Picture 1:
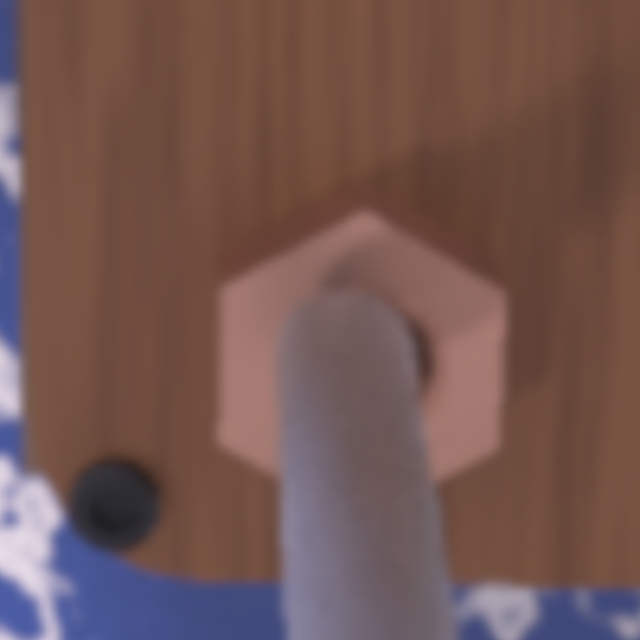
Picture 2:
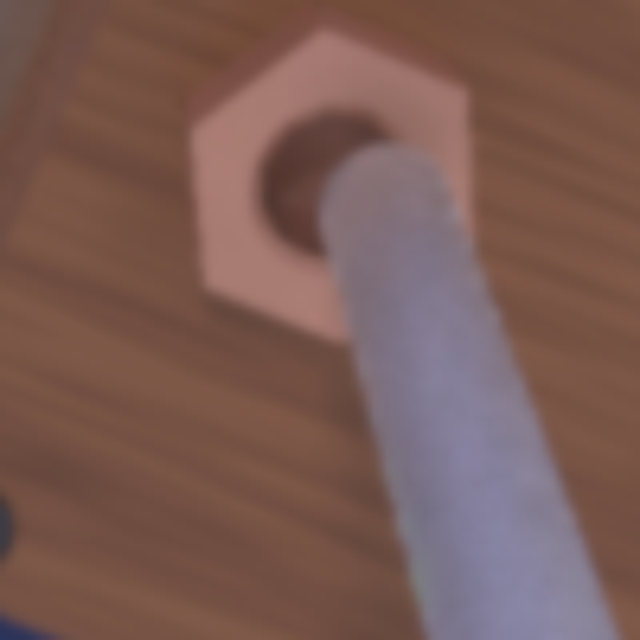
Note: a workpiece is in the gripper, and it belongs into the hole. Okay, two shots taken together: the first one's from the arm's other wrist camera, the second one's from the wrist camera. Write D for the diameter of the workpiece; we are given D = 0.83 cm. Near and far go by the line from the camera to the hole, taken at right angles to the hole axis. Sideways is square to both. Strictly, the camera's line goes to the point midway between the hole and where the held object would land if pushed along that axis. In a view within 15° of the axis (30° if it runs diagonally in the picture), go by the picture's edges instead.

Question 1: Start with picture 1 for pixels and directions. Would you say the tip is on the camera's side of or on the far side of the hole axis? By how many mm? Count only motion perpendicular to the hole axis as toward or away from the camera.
3 mm to the camera's side

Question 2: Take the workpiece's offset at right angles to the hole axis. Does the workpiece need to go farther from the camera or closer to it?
Farther from the camera, by 3 mm.

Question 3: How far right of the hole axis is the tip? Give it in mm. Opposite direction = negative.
-1

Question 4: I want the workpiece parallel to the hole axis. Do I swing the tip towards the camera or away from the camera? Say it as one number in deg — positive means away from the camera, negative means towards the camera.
+0.7

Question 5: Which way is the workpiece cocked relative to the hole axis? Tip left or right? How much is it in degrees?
0.9 degrees left

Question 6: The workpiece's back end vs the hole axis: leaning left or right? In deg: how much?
0.9 degrees right

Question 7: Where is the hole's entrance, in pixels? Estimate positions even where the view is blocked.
(361, 369)

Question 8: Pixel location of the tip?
(343, 355)

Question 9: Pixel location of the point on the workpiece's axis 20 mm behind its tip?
(355, 472)

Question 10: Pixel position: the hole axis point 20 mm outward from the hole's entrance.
(368, 480)

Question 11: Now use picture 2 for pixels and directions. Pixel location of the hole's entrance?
(333, 190)

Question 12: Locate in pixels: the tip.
(386, 210)

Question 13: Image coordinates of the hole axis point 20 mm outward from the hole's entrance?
(368, 288)

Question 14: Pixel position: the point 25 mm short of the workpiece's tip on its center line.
(428, 344)

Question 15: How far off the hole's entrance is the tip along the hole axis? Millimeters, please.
5 mm

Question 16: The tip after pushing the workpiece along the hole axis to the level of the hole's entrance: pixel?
(377, 187)

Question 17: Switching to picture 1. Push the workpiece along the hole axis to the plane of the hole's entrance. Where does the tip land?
(342, 330)

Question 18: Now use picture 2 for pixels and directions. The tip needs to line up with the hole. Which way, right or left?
Left
